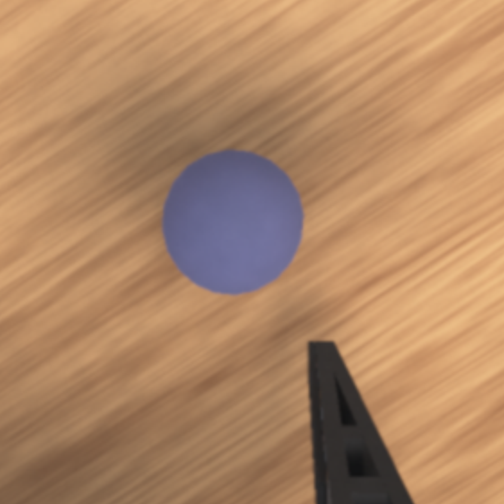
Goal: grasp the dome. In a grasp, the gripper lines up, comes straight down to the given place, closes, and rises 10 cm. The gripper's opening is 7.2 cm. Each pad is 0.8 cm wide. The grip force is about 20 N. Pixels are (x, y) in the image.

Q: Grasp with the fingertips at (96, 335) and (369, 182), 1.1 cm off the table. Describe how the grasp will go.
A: It slips out of the fingers as they lift.
